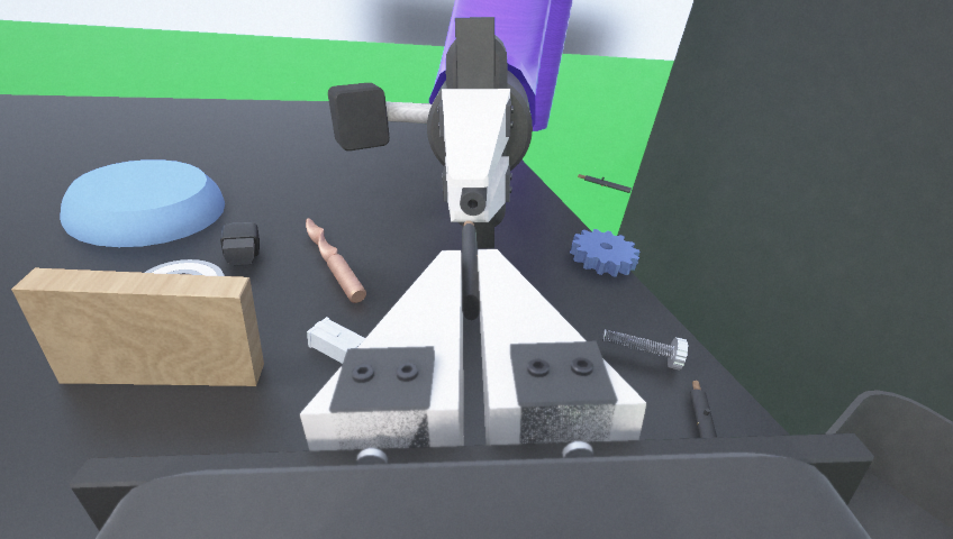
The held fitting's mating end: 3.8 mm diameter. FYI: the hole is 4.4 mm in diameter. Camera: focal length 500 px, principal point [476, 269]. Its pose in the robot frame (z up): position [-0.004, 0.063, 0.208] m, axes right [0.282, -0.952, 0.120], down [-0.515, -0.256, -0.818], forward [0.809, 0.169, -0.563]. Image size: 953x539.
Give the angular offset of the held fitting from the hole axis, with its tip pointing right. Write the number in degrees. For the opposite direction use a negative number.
-4
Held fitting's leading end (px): [468, 224]

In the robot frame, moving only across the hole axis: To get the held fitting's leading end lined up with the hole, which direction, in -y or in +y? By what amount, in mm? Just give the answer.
-y, 0.5 mm
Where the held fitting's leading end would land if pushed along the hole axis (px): [472, 194]

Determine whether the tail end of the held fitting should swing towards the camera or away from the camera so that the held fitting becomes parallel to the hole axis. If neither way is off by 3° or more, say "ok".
ok

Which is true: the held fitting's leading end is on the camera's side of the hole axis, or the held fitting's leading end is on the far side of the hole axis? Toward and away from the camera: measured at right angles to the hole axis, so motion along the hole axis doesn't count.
Camera's side

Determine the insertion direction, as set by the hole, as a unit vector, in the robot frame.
[0.97, 0.23, -0.06]
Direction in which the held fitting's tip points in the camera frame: [-0.03, -0.50, 0.87]

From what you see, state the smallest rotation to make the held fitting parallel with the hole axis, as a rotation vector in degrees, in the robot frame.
[0, -1, -4]
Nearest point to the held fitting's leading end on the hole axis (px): [468, 235]
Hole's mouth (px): [472, 204]
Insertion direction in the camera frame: [0.05, -0.51, 0.86]

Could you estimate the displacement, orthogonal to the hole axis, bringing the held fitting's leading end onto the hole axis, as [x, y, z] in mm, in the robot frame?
[-0.1, -0.5, -4.4]
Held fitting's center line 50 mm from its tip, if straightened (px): [458, 297]
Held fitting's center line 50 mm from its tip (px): [470, 295]
